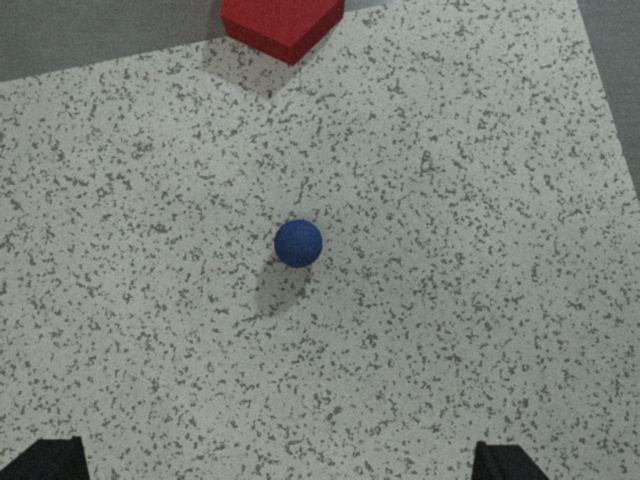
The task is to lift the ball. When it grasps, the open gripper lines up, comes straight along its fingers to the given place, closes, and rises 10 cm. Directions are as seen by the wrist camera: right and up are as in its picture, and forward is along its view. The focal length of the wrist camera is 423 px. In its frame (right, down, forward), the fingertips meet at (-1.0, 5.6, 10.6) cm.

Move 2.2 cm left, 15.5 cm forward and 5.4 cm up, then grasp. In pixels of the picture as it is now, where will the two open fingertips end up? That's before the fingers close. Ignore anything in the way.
(190, 242) and (345, 244)

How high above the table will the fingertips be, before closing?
1.7 cm

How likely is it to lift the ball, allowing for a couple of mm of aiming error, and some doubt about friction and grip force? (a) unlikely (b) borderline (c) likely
c

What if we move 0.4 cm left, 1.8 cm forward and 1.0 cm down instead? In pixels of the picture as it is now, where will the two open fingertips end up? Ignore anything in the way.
(107, 462) and (435, 466)

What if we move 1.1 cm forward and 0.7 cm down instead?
(109, 465) and (456, 469)

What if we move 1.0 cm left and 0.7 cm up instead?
(49, 432) and (433, 437)

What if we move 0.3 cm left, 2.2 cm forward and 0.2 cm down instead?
(118, 430) and (437, 433)

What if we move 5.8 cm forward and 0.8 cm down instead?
(170, 403) and (417, 406)

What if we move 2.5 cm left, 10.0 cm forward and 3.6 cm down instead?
(150, 426) and (347, 428)
